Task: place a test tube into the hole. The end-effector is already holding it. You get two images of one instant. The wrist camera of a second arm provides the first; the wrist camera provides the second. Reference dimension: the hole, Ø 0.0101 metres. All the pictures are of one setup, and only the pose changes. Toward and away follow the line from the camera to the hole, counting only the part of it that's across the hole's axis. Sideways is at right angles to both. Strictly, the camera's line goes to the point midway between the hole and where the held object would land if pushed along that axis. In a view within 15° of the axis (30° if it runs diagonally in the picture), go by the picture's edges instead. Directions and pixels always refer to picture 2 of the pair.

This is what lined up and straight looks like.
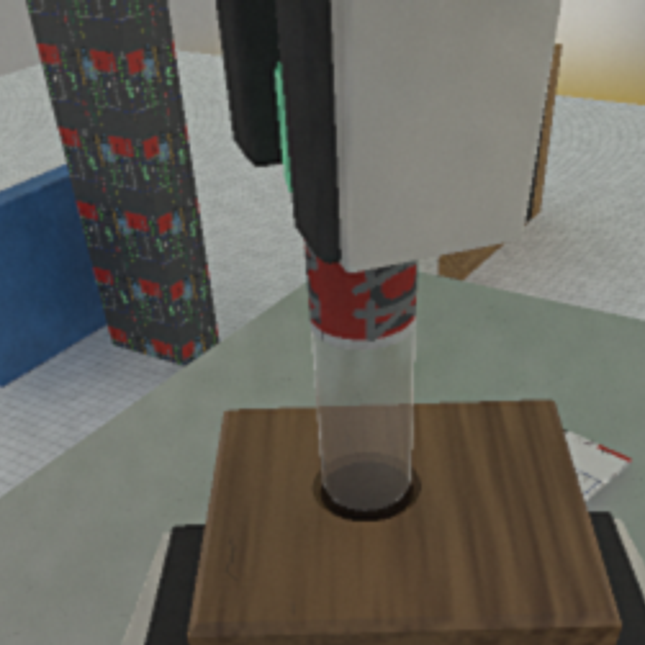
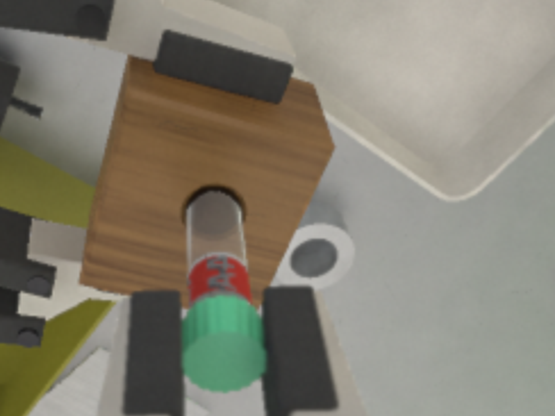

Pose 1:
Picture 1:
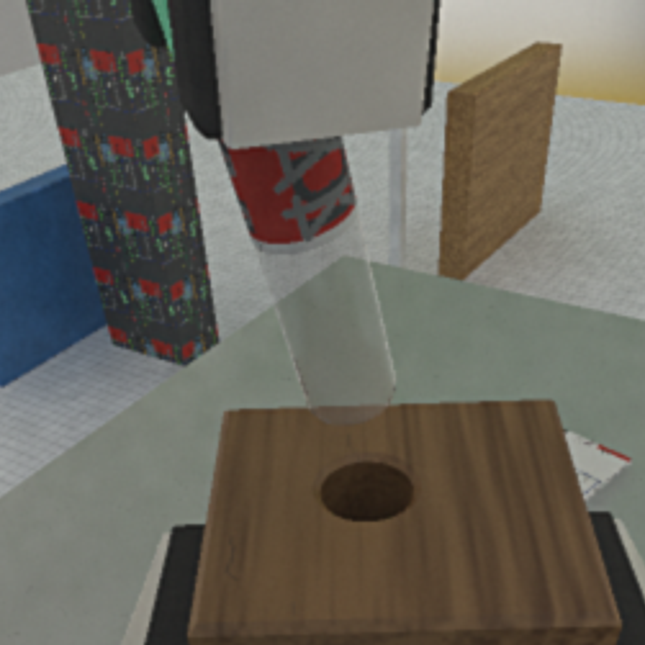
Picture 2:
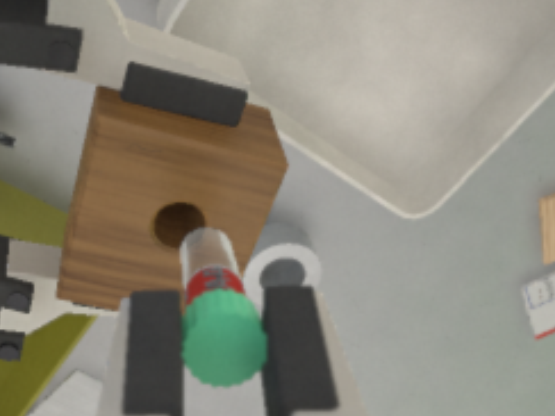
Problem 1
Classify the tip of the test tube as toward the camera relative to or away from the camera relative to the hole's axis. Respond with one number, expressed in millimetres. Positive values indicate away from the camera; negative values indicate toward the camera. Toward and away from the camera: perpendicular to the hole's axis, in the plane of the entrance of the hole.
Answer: 0.6

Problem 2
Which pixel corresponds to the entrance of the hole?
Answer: (179, 228)

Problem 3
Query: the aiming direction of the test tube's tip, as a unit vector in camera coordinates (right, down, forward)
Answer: [-0.04, -0.49, 0.87]

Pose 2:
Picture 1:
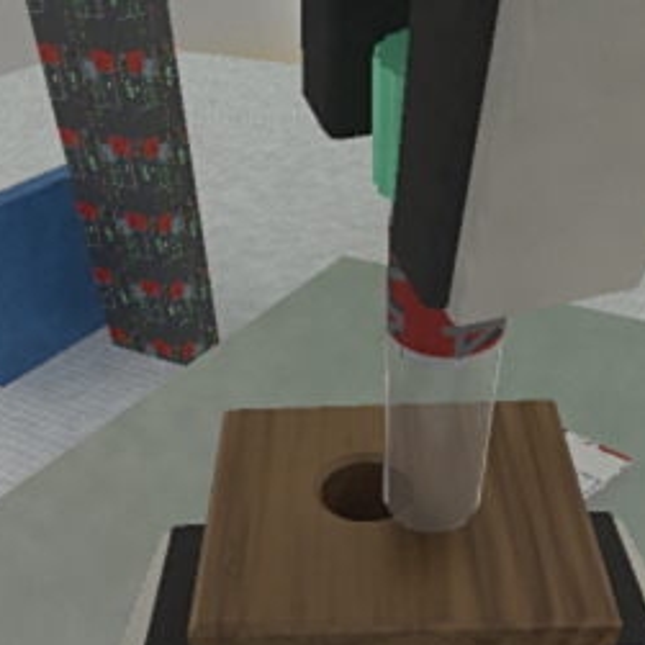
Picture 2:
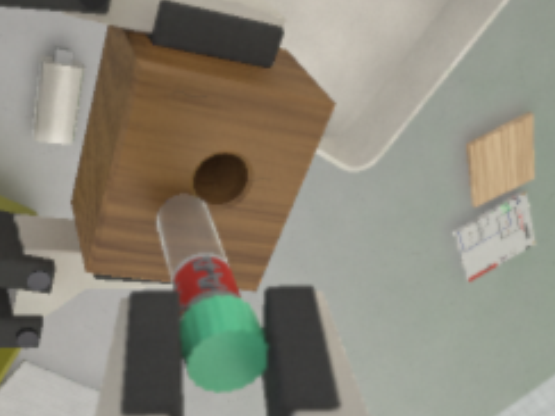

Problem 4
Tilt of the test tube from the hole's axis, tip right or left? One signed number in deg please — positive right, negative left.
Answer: 2.7

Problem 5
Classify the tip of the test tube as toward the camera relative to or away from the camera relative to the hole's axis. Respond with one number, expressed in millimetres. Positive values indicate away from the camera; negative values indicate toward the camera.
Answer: 0.8

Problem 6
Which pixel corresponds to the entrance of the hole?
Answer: (222, 181)

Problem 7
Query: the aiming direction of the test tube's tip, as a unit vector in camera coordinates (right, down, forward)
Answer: [-0.17, -0.67, 0.72]

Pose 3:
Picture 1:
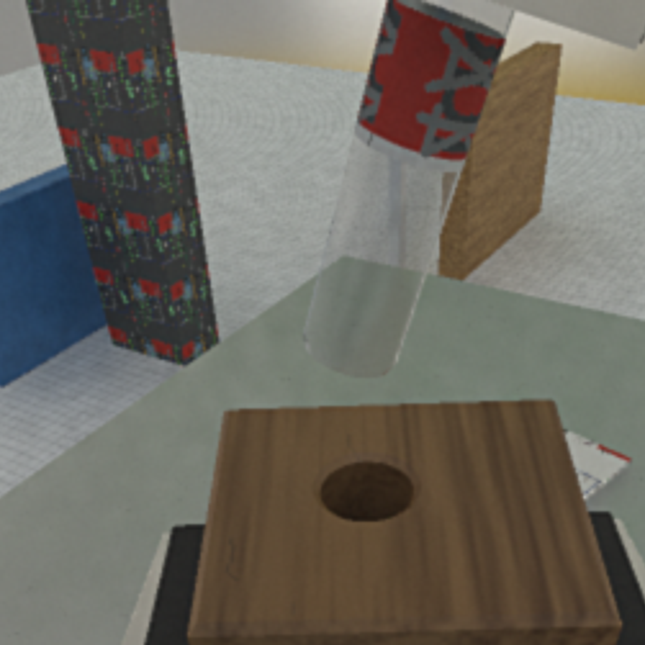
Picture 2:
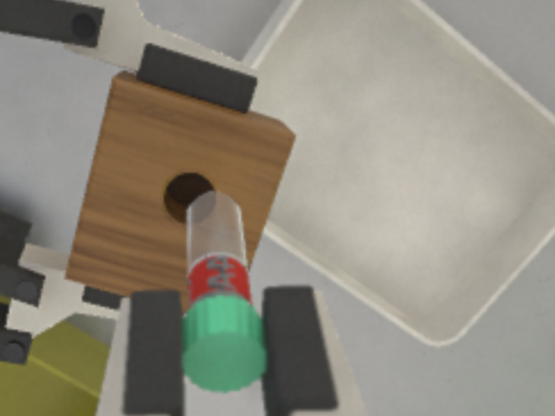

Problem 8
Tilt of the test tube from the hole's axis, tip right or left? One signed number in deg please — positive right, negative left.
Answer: -0.5

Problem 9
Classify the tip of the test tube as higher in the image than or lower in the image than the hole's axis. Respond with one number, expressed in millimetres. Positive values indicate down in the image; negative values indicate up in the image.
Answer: -0.4

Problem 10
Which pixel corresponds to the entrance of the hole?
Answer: (190, 199)

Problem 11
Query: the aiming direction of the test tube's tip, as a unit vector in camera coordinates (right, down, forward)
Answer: [-0.01, -0.69, 0.73]
